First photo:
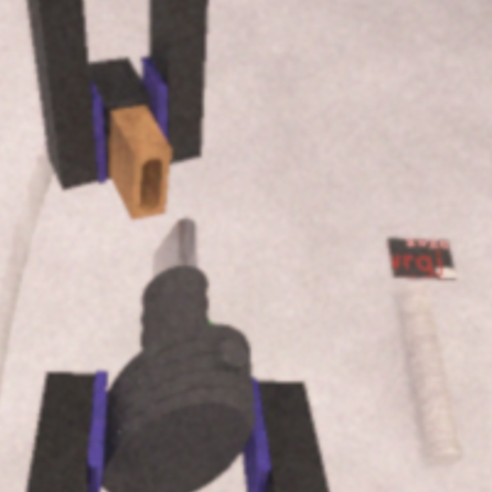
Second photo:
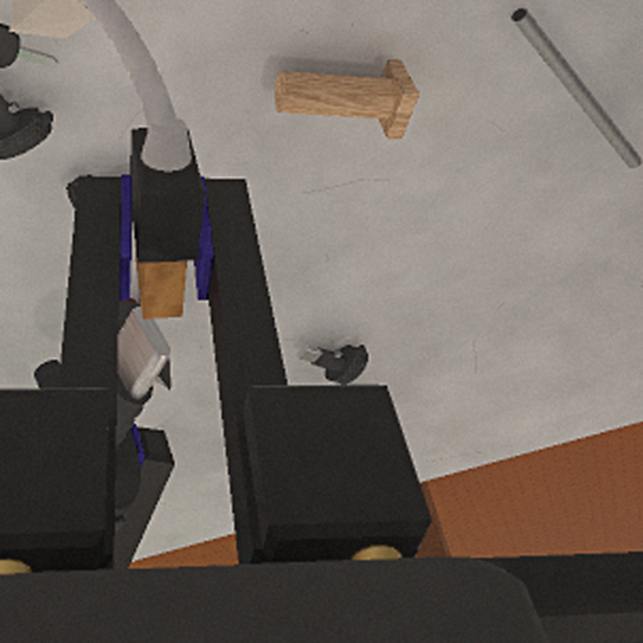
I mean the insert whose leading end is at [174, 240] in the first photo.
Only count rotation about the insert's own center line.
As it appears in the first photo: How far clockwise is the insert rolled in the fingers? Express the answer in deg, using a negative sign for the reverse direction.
23
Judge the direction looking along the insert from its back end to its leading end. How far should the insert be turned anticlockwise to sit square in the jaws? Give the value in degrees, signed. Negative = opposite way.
23
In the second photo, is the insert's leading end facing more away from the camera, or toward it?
Toward
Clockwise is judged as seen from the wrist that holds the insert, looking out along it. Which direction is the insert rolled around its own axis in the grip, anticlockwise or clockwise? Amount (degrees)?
Clockwise, 23°
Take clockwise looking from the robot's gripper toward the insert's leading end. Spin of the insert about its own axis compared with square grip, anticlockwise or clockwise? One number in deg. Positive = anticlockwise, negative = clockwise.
-23
